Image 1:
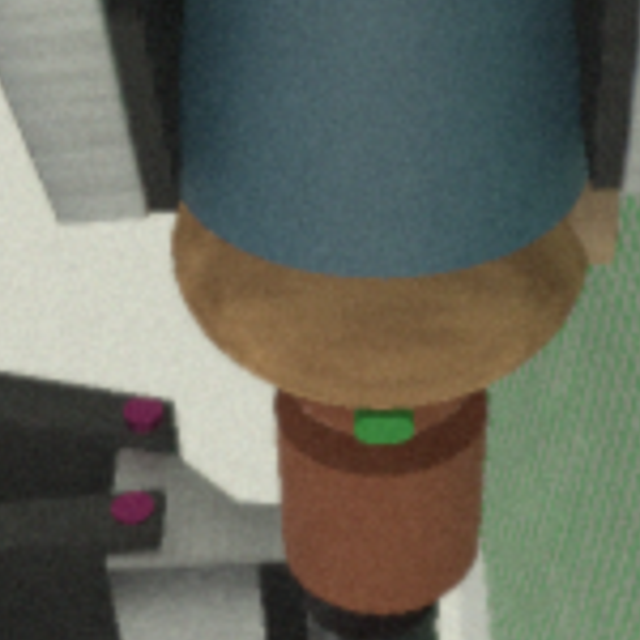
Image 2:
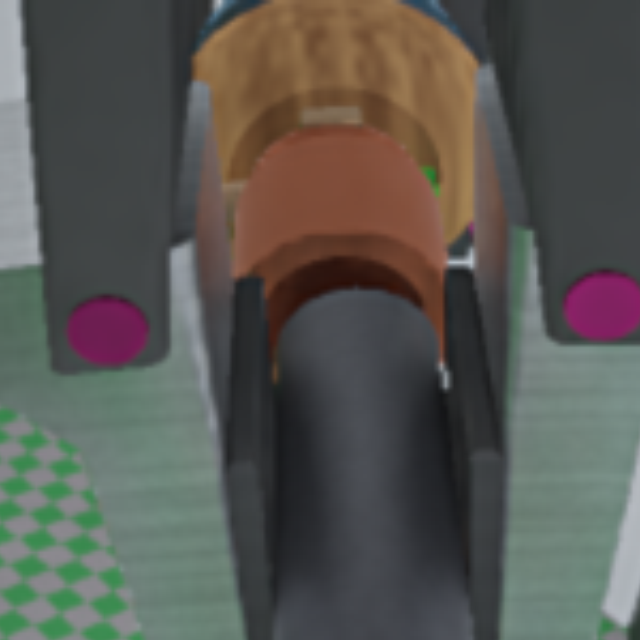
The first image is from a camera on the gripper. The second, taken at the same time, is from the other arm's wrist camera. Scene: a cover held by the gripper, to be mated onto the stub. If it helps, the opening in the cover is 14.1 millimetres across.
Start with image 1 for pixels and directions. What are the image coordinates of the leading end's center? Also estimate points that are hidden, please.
(381, 539)
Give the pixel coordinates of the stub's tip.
(370, 589)
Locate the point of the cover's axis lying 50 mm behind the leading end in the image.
(379, 90)
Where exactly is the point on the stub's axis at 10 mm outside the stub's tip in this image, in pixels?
(365, 521)
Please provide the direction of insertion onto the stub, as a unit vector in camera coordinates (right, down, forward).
[0.06, 0.67, 0.74]
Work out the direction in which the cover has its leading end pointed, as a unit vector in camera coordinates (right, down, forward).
[0.02, 0.68, 0.74]
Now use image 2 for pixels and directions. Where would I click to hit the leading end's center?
(343, 326)
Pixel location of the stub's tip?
(358, 355)
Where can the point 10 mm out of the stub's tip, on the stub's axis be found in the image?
(354, 287)
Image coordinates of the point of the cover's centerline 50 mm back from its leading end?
(329, 89)
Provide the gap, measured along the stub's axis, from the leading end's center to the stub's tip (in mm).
6.1 mm
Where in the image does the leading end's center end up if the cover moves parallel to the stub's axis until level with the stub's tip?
(345, 369)
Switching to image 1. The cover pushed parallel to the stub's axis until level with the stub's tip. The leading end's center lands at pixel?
(383, 580)
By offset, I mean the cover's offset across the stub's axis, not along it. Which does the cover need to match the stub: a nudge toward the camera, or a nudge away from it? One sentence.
It needs a nudge toward the camera.
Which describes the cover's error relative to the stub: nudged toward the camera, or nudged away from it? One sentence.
It's nudged away from the camera.
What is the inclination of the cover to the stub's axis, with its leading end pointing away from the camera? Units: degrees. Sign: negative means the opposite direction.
0
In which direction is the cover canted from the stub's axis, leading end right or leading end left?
Left
